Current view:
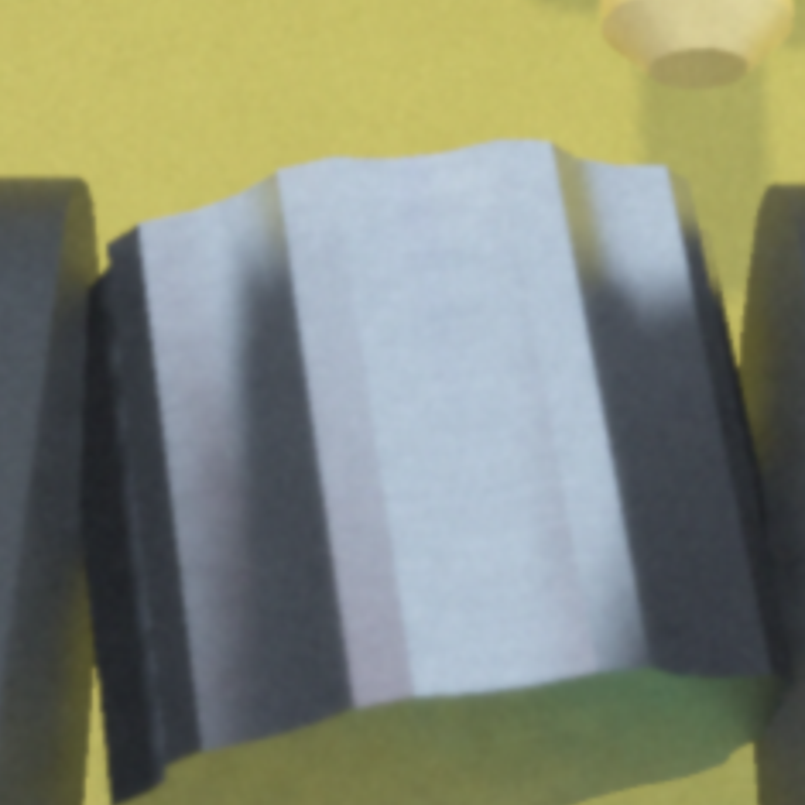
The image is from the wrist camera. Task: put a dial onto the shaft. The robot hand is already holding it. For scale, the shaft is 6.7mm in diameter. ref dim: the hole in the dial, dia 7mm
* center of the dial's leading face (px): (386,276)
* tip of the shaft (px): (698,68)
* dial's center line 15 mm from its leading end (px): (454,697)
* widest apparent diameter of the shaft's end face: 101 px
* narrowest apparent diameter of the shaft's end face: 41 px
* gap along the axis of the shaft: 6 mm
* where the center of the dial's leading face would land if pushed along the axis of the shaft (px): (387,124)
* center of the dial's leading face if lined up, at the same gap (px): (705,226)
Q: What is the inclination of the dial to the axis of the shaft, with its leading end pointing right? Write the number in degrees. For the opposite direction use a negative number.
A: -9
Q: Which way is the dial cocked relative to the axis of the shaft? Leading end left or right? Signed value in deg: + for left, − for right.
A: +9
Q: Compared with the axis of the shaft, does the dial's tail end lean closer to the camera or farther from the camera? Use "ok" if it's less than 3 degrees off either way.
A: ok
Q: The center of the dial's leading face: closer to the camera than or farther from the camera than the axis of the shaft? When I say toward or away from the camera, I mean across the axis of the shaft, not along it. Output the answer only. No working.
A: farther
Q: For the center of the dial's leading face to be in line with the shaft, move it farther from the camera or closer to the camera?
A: closer
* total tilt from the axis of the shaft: 9 degrees
